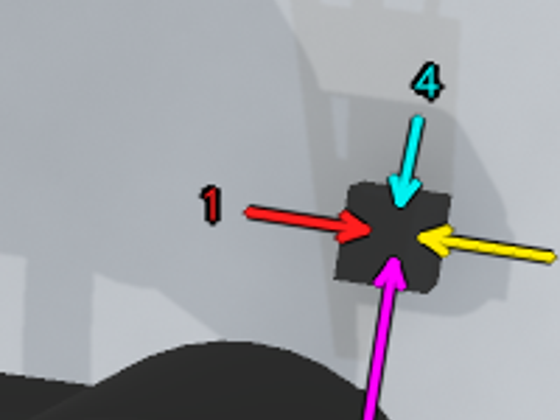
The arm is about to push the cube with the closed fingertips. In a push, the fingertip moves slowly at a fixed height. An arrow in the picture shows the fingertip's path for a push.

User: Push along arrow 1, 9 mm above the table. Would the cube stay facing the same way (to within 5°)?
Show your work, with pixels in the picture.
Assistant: The push goes from (249, 212) to (364, 230).
In the picture, it goes mostly right.
The center of mass is at (394, 235).
The push's line passes through the center of mass.
Pushing right, through the center of mass, slides it with almost no turn.
Answer: Yes
